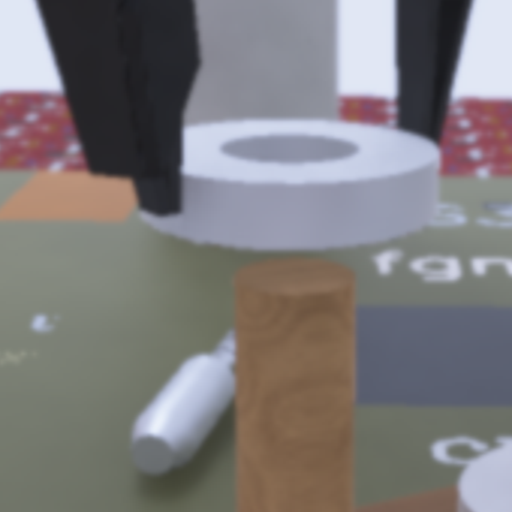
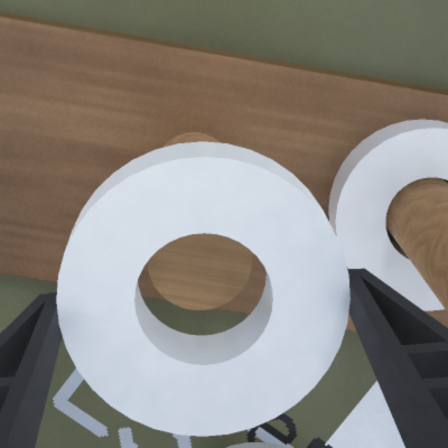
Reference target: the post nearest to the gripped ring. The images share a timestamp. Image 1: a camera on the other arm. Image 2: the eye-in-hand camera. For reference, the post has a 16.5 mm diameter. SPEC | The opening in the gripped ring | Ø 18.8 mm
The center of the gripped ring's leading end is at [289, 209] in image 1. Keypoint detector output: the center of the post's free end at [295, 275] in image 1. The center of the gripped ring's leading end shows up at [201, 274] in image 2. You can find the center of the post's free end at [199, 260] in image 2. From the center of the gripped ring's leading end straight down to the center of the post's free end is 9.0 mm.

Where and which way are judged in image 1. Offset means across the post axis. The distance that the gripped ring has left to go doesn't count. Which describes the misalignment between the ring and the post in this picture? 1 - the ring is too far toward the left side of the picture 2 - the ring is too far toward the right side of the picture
1

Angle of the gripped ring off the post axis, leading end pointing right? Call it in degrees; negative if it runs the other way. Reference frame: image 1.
0

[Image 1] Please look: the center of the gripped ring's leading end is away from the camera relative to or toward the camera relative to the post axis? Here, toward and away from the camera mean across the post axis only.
away

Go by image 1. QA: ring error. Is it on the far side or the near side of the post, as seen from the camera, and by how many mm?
Far side, 1 mm

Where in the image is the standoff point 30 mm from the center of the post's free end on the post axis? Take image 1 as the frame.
[295, 55]

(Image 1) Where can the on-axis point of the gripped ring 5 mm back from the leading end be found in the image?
[289, 173]

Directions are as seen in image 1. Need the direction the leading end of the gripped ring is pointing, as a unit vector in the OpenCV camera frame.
[-0.02, 0.97, 0.25]

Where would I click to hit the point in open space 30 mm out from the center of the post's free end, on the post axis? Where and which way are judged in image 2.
[206, 356]

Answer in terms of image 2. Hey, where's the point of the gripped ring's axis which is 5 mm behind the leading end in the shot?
[203, 289]

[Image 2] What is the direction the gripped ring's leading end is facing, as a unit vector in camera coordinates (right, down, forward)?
[-0.02, -0.13, 0.99]

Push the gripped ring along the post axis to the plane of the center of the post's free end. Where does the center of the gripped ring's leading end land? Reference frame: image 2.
[200, 251]

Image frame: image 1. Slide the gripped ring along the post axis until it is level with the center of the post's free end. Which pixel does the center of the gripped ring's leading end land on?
[289, 272]

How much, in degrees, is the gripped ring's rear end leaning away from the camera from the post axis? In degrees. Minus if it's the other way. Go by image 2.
0
